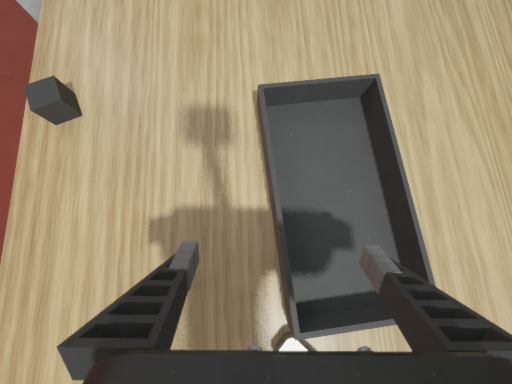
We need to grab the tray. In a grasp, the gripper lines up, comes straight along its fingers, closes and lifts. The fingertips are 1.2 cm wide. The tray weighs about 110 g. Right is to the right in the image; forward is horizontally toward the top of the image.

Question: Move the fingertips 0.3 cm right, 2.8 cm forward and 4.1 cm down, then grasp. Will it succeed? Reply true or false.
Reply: true

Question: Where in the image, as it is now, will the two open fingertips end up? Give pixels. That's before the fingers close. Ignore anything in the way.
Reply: [214, 212] and [336, 215]

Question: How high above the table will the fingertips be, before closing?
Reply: 1.4 cm
